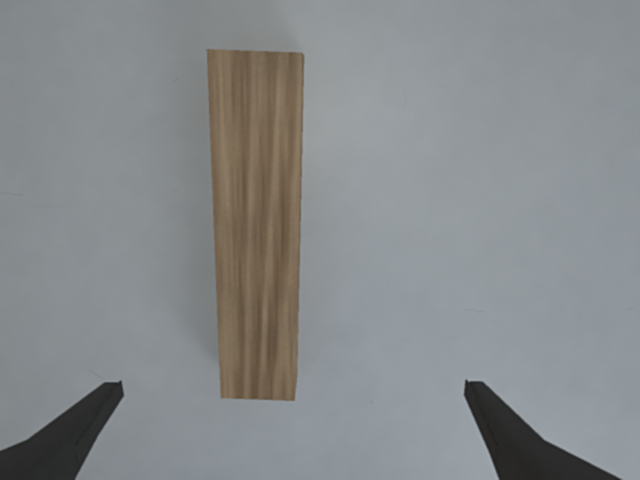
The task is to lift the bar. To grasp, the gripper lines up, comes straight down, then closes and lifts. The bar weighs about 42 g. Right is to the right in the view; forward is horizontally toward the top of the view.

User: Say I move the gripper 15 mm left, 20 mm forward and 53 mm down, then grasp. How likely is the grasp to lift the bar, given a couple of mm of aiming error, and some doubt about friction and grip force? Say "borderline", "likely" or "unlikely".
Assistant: unlikely

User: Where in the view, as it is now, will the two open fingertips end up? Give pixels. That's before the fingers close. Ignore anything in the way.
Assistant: (133, 252) and (387, 251)

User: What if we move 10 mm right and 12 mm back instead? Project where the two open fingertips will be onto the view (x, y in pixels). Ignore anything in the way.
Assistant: (162, 423) and (494, 423)

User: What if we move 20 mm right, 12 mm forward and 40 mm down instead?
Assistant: (221, 288) and (492, 287)

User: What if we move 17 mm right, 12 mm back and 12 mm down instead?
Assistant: (199, 398) and (506, 397)

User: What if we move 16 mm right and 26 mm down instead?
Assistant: (205, 338) and (492, 337)
